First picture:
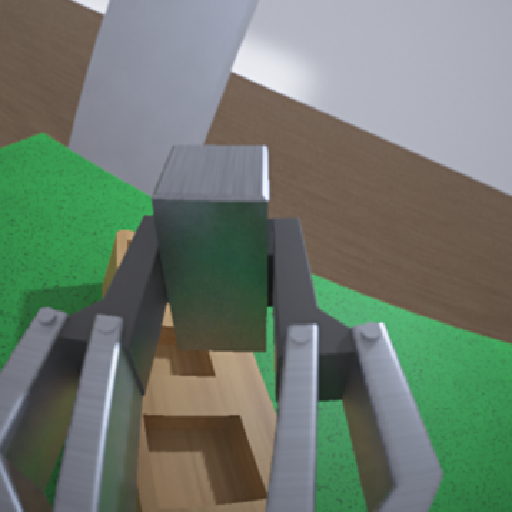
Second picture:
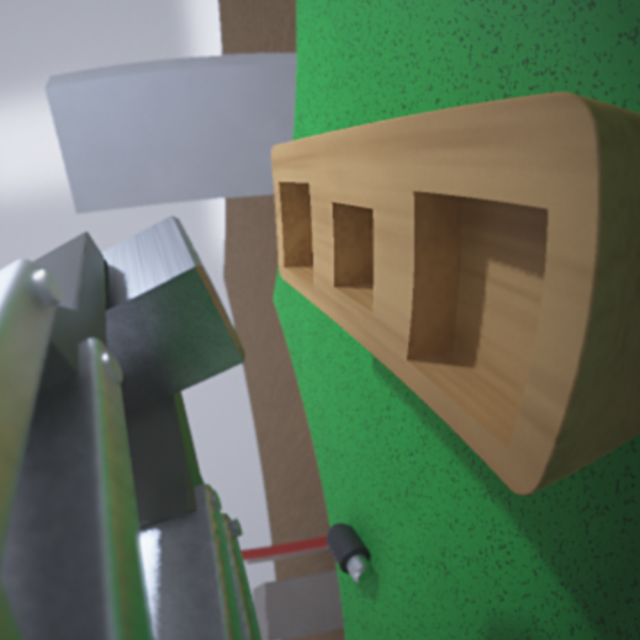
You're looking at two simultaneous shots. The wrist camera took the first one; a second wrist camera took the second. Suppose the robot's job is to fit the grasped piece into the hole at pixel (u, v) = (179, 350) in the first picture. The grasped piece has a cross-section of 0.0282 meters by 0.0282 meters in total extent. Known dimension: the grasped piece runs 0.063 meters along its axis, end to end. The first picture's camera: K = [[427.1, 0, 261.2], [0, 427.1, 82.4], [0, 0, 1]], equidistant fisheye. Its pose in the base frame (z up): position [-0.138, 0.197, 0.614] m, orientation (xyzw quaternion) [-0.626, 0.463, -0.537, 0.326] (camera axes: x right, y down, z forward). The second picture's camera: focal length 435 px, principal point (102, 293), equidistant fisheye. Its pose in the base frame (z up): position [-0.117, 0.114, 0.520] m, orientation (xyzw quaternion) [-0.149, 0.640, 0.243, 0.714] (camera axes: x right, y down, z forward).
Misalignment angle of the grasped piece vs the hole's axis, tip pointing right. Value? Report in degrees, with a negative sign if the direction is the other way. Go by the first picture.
20.0
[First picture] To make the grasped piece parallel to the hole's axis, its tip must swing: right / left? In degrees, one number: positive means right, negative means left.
-20.0
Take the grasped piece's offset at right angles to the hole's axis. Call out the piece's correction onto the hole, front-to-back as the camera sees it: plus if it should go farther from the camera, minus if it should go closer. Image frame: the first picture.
+18 mm
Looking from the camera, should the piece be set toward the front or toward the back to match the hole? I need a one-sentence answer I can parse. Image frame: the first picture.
It should be set toward the back.
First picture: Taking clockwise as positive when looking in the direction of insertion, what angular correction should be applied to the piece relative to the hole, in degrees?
-16.9°
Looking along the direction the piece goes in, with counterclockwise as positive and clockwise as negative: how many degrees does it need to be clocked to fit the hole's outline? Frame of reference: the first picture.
16.9°
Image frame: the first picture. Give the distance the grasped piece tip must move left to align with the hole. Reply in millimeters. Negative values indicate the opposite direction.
11
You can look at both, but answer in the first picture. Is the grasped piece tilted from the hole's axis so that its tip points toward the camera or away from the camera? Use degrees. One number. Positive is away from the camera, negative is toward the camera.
10.0
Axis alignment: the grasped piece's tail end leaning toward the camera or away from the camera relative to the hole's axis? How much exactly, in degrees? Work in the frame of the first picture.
10.0 deg toward
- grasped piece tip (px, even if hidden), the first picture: (225, 322)
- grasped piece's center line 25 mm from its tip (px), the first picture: (221, 272)
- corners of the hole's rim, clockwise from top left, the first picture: (144, 323), (203, 329), (216, 376), (151, 373)
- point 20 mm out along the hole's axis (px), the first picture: (191, 323)
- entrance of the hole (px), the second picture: (352, 252)
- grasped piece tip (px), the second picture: (212, 283)
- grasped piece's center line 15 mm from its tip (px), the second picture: (155, 311)
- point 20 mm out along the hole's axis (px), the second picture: (291, 258)
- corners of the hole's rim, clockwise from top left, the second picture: (331, 201), (373, 208), (372, 312), (334, 287)
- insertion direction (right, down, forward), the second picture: [0.99, -0.10, -0.14]
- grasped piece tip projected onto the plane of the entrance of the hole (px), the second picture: (386, 265)
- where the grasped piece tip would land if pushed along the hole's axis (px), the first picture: (188, 389)
